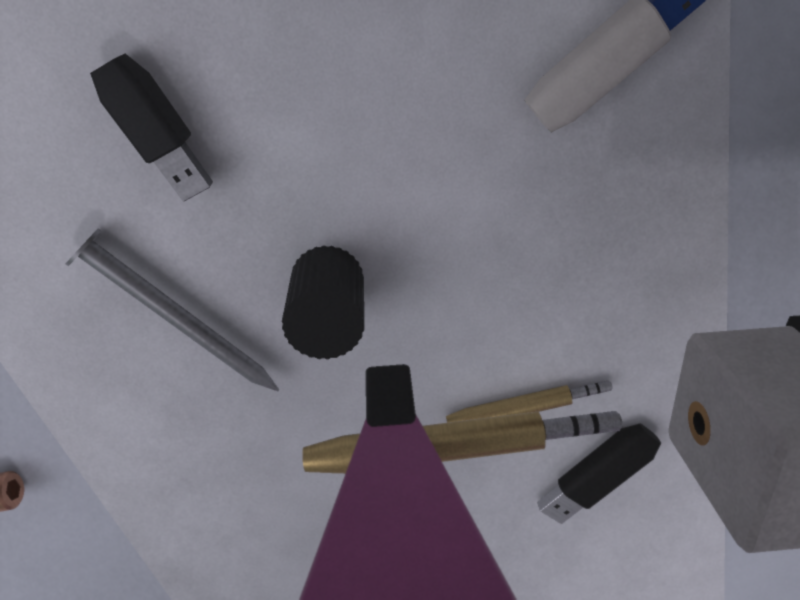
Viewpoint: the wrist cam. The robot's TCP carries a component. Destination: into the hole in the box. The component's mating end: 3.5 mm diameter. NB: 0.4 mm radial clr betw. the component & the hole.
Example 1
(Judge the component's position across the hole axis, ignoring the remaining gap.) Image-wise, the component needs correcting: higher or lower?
Lower
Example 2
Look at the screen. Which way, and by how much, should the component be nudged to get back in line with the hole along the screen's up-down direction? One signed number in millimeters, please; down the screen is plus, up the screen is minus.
+1.6 mm
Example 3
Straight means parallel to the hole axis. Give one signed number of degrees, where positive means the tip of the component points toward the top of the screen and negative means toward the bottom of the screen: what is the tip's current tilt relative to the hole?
2
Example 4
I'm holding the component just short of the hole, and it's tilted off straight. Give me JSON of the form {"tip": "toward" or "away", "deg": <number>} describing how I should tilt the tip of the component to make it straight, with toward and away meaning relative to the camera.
{"tip": "away", "deg": 2}
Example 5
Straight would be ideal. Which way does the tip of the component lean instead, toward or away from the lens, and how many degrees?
Toward the lens, 2°
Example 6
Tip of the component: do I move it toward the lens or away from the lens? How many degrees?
Away from the lens, 2°
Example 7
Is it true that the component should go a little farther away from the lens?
Yes
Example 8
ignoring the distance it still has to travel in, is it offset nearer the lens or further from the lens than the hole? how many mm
nearer the lens, 0.7 mm
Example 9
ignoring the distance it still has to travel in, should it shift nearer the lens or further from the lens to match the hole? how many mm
further from the lens, 0.7 mm
